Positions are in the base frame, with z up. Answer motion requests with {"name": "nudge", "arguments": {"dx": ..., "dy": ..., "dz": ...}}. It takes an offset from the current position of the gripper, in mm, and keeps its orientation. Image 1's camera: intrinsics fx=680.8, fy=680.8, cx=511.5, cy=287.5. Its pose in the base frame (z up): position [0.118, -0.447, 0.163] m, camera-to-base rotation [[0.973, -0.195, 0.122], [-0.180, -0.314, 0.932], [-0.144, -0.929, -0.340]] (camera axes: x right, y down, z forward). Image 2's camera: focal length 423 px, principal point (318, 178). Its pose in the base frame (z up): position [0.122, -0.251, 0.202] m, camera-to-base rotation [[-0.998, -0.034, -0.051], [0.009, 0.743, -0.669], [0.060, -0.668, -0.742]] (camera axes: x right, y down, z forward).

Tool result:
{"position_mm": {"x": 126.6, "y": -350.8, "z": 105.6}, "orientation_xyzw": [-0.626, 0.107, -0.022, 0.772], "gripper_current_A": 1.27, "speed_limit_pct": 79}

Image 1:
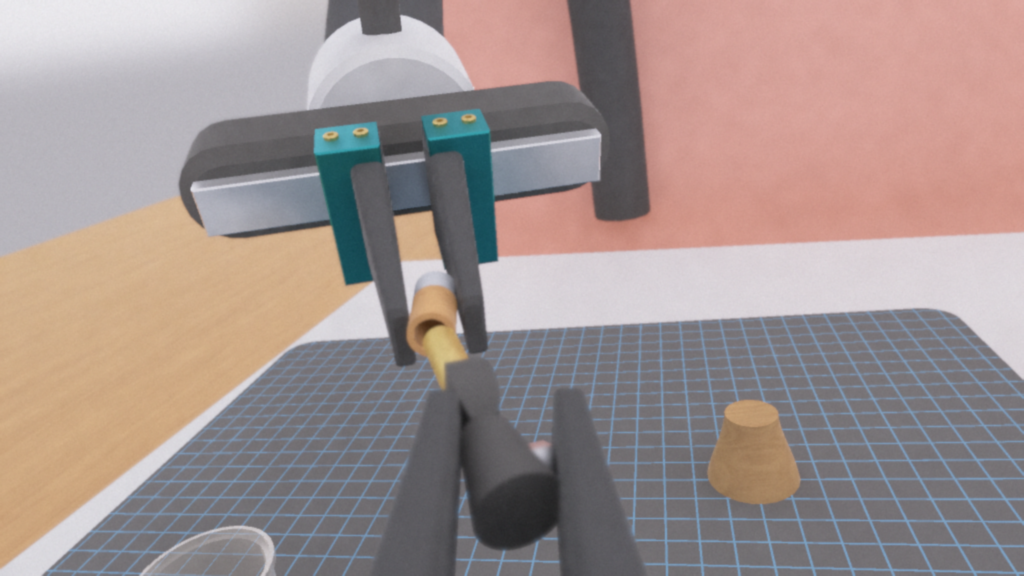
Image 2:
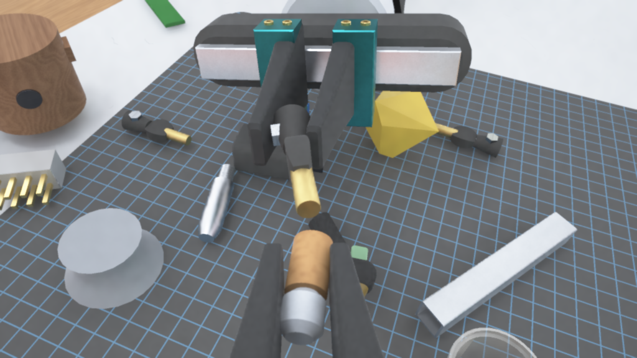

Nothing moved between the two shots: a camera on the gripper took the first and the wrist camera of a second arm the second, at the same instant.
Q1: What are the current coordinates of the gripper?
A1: {"x": 126.6, "y": -350.8, "z": 105.6}
